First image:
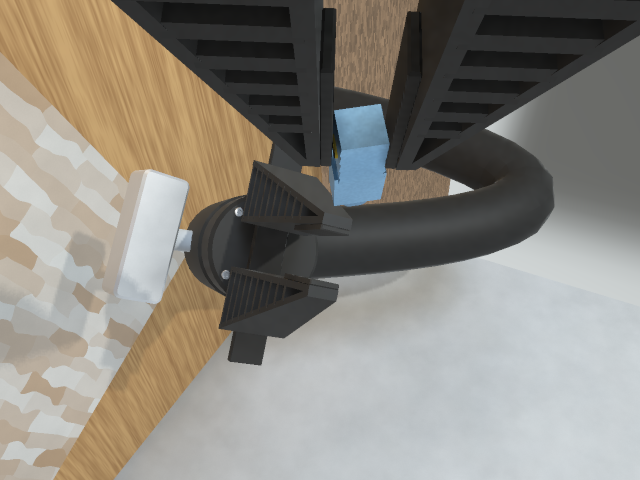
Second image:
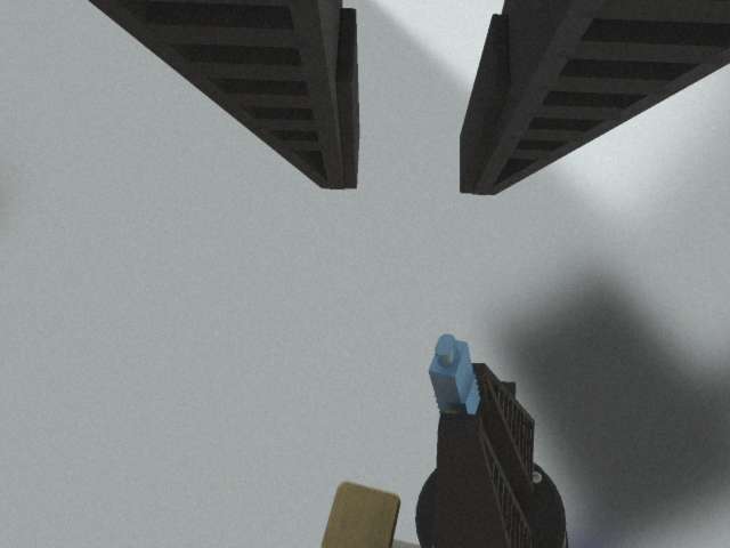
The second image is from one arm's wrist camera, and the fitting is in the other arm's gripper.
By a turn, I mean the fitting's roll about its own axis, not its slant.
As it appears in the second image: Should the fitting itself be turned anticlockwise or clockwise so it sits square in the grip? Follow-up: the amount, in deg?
11.3° anticlockwise
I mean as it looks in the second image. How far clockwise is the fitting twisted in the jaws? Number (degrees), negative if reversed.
+11.3
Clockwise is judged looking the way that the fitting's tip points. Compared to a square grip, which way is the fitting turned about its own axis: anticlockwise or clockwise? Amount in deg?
11.3° anticlockwise
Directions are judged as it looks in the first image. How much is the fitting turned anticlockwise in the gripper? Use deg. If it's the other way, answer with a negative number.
+11.3
